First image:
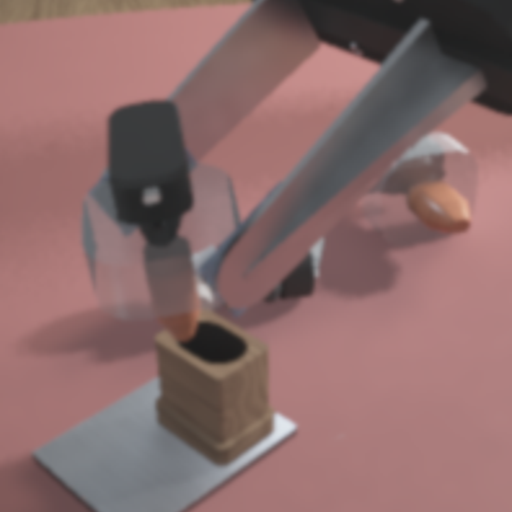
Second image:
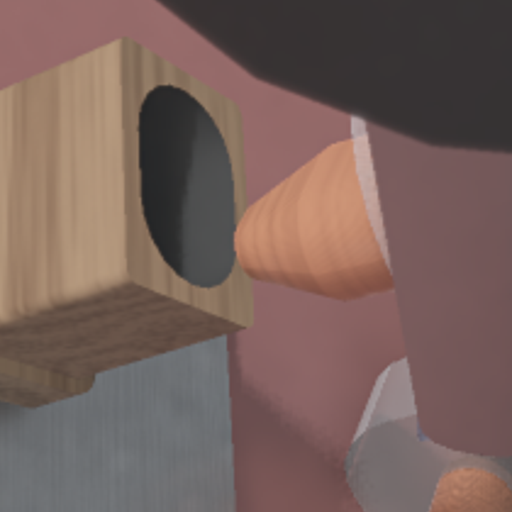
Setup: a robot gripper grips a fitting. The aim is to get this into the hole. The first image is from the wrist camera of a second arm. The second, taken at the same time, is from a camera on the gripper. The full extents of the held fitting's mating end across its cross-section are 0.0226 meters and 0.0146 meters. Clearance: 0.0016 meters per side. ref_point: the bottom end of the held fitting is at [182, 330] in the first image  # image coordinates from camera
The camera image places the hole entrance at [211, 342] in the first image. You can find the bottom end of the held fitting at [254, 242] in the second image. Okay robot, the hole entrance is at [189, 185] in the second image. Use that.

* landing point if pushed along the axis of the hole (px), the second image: [224, 252]
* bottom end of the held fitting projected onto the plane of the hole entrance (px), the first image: [182, 341]
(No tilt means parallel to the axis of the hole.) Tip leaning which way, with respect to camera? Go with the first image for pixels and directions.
Away from the camera.
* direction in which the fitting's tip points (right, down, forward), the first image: [0.11, 0.79, 0.60]
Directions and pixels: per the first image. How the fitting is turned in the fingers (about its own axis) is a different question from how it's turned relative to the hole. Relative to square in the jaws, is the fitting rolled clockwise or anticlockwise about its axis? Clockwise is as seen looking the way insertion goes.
clockwise
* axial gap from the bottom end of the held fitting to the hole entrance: 5 mm
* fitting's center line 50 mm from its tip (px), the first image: [156, 197]
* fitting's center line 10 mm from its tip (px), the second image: [327, 224]
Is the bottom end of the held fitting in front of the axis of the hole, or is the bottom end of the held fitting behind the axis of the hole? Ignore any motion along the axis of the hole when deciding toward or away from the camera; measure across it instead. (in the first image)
behind
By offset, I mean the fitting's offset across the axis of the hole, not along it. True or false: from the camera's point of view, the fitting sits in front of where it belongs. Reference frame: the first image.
False
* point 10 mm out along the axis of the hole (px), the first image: [210, 317]
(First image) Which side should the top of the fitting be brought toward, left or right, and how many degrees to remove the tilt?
Right, 6°
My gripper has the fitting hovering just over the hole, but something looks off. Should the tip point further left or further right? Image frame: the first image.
Further left.
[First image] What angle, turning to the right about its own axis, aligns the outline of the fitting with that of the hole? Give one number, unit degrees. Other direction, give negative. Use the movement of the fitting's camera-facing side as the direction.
37
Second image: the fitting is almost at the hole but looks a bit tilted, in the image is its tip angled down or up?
its tip is angled up.
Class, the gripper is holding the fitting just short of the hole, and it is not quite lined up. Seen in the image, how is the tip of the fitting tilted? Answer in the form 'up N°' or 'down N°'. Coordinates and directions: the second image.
up 4°
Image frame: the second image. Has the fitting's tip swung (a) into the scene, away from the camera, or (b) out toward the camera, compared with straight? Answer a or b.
b
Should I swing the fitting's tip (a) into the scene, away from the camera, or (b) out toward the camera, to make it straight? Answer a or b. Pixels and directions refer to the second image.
a
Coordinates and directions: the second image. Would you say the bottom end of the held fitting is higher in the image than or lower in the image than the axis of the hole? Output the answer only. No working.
lower
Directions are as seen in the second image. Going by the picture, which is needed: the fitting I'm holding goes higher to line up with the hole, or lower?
higher
